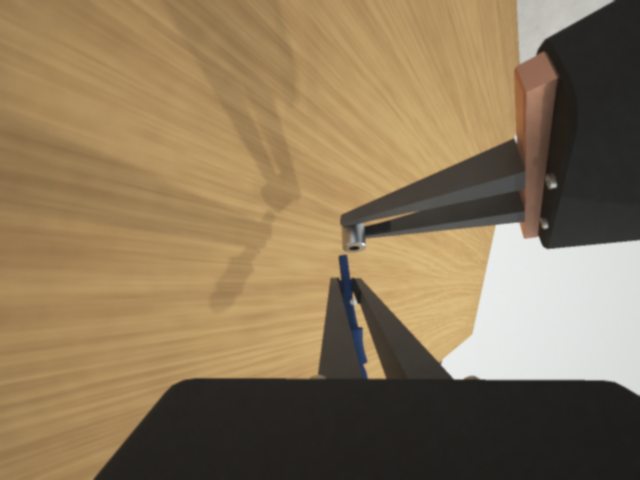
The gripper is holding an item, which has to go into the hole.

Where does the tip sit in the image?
[342, 255]
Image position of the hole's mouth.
[354, 248]
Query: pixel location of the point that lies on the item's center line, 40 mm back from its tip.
[350, 320]
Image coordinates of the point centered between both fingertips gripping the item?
[345, 281]
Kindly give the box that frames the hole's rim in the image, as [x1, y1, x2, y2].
[349, 246, 359, 250]
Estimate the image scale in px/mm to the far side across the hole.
0.6
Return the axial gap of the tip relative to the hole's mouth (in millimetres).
3 mm
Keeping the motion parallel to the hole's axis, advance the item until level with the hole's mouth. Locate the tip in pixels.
[342, 251]
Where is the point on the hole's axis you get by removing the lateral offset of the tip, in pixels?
[354, 252]
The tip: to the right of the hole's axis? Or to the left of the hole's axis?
left
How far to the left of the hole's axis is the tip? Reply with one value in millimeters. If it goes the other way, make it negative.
8
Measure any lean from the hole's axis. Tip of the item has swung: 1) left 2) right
1
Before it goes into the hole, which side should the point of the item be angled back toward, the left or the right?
It should be angled back toward the right.
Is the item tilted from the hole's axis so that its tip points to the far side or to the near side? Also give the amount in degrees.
near side, 13°
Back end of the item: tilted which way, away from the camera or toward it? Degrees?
Away from the camera, 13°
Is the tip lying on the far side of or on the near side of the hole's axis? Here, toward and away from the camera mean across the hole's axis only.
far side
